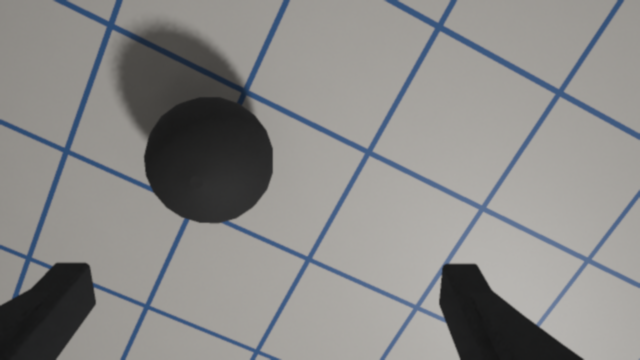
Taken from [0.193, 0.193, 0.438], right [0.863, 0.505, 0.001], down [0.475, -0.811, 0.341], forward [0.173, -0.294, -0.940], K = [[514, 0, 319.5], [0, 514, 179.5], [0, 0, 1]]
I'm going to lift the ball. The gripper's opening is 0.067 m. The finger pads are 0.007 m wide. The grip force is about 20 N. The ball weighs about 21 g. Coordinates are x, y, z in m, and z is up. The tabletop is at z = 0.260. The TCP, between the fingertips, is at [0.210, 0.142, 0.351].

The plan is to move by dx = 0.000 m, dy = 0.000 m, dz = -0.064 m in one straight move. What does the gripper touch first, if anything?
The ball

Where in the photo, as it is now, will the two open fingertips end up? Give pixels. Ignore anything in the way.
[179, 174] and [394, 174]

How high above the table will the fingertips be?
0.027 m

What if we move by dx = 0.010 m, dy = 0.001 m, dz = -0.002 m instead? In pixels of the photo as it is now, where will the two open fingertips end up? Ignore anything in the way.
[146, 293] and [479, 294]

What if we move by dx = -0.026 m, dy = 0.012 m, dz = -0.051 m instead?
[97, 106] and [344, 107]

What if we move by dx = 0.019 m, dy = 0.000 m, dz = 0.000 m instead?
[182, 325] and [517, 325]

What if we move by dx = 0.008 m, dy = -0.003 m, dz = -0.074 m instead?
[204, 184] and [405, 185]

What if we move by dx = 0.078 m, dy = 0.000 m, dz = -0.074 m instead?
[387, 270] and [575, 270]
